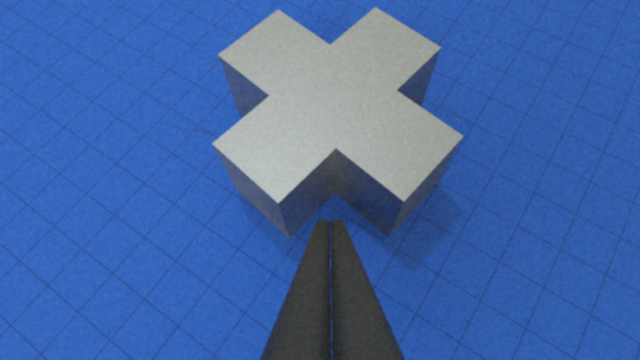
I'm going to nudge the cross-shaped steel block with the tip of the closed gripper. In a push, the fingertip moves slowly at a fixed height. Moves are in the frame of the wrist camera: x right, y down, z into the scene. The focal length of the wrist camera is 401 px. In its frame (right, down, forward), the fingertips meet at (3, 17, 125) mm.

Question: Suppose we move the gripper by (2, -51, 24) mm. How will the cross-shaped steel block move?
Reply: It slides along with almost no turn.

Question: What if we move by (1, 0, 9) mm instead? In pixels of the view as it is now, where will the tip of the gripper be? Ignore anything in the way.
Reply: (333, 232)

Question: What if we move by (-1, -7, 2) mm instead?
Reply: (325, 213)

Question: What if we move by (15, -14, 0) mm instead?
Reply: (377, 191)

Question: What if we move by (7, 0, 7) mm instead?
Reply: (350, 232)

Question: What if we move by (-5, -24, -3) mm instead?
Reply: (313, 159)
